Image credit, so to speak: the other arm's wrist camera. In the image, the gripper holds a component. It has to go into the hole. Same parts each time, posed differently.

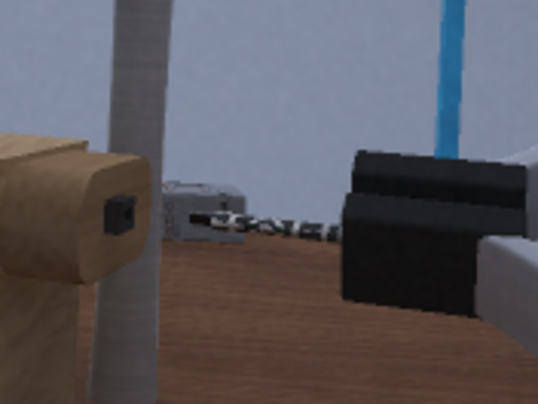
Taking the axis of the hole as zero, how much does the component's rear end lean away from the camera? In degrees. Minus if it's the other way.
0
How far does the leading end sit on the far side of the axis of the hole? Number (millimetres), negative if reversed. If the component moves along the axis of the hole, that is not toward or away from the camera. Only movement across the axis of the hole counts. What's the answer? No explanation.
7.8
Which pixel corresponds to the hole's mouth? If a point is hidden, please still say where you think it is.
(127, 215)
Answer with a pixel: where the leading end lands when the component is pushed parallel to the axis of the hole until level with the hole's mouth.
(139, 212)
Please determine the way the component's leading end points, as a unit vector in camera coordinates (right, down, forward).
[-0.95, -0.05, 0.31]
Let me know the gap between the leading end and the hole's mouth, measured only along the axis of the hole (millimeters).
11.9 mm

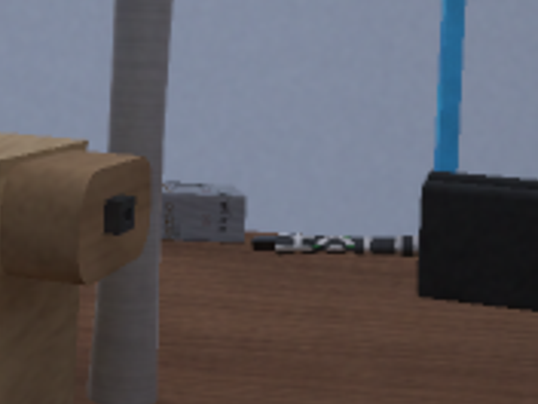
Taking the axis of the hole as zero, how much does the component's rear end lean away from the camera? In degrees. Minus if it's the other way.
1
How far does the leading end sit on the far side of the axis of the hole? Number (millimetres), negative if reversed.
-0.7
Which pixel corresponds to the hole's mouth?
(127, 215)
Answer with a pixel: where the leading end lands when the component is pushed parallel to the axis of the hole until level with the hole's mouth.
(125, 229)
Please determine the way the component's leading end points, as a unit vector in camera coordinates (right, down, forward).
[-0.96, 0.04, 0.27]
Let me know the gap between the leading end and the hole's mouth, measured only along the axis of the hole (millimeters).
27.1 mm

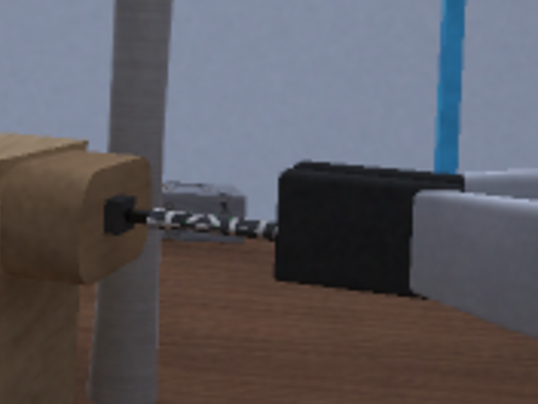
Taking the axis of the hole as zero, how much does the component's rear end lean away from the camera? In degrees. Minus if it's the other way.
0
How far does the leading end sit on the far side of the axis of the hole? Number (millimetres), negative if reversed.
0.0
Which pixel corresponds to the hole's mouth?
(127, 215)
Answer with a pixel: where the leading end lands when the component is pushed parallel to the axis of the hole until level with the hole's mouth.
(127, 215)
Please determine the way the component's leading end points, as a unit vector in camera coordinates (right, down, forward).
[-0.95, -0.04, 0.31]
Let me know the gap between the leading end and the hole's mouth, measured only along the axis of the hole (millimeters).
0.4 mm

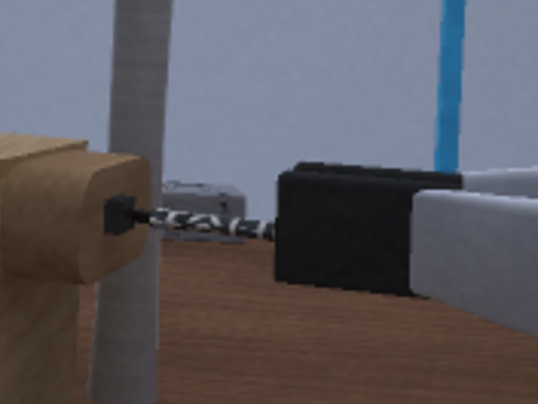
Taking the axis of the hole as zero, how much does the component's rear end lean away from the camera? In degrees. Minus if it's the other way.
-3
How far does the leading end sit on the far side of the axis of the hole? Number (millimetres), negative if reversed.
3.1
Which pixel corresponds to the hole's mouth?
(127, 215)
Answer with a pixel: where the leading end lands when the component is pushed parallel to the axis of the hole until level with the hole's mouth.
(132, 215)
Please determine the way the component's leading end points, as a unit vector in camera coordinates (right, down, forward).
[-0.93, -0.04, 0.36]
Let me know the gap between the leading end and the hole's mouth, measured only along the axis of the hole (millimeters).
0.3 mm

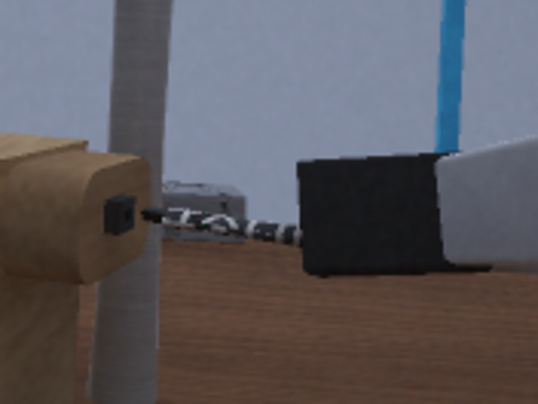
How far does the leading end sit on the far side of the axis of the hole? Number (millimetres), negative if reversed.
-5.3
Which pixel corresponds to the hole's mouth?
(127, 215)
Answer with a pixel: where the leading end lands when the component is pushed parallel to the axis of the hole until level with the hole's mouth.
(120, 211)
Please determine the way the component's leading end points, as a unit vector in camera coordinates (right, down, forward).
[-0.95, -0.08, 0.31]
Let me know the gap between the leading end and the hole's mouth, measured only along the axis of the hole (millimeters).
5.0 mm

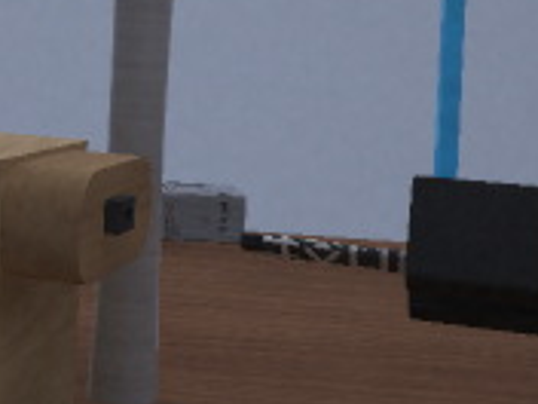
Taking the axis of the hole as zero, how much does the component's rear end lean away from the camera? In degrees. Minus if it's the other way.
0
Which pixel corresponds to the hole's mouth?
(127, 215)
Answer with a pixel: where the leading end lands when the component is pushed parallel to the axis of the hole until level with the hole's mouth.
(127, 229)
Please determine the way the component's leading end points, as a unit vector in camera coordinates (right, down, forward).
[-0.95, -0.06, 0.31]
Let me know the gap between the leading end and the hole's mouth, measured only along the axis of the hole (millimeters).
24.5 mm

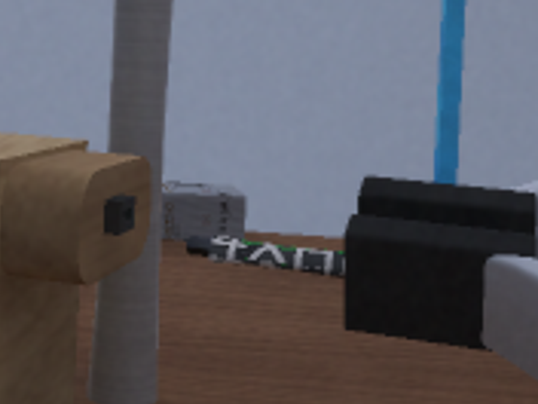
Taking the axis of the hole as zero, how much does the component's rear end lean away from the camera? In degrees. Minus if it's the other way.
5
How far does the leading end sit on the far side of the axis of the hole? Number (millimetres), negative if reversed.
-0.4
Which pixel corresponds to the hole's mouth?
(127, 215)
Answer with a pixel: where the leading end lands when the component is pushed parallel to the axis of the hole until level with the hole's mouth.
(124, 238)
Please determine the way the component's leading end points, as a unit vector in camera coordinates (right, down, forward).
[-0.97, -0.07, 0.24]
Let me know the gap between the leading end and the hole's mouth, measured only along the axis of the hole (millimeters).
13.6 mm

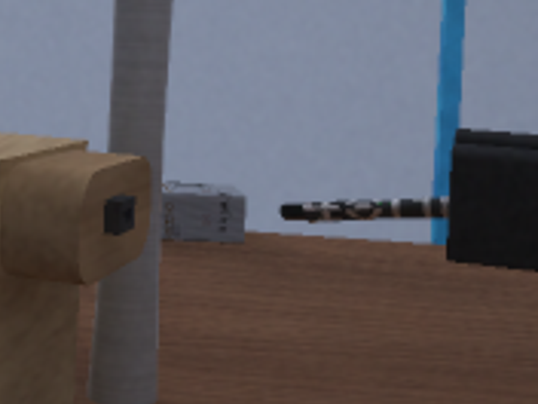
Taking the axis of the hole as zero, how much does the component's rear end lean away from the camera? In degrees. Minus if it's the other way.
-2
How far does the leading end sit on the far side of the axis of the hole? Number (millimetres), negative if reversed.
0.1
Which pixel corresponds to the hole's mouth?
(127, 215)
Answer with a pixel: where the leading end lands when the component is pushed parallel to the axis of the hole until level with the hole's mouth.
(130, 197)
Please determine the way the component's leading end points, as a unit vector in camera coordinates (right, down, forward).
[-0.95, 0.09, 0.31]
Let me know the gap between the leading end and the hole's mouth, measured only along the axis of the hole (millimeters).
32.3 mm
